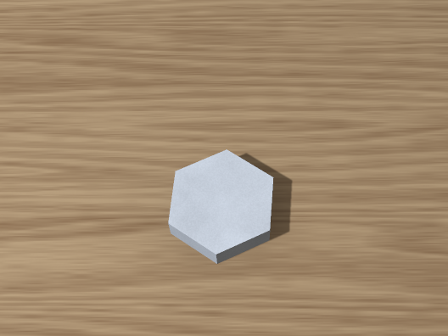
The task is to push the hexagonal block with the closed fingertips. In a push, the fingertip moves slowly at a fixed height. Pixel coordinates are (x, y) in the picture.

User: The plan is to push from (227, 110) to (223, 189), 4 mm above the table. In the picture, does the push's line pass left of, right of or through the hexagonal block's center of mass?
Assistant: Through it

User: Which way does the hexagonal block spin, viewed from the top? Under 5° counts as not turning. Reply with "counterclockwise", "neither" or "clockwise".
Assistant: neither
